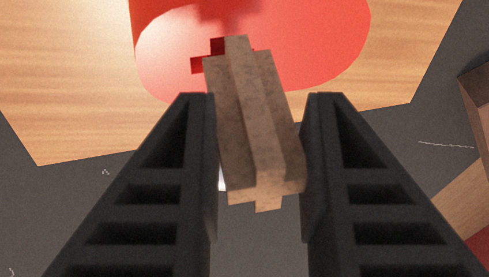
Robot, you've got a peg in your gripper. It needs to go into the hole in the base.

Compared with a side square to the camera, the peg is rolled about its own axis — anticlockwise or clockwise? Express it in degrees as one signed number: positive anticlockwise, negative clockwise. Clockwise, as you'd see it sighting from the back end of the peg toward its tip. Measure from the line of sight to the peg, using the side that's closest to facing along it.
-9
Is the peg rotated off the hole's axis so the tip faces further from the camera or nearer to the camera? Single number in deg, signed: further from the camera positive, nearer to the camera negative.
1
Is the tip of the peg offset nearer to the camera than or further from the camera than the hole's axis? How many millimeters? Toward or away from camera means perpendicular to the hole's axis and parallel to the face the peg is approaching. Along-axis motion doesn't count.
nearer, 6.7 mm
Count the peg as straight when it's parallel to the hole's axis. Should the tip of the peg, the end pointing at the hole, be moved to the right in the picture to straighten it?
No
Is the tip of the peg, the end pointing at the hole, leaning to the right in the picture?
Yes
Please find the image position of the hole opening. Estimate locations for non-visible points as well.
(222, 61)
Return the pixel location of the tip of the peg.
(236, 61)
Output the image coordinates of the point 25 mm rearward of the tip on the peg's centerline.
(266, 177)
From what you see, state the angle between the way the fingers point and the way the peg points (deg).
14°
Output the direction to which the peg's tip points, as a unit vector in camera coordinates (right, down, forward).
[-0.19, -0.80, 0.57]
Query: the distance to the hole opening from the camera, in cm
9.2 cm
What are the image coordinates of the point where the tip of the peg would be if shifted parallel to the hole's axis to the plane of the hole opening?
(228, 33)
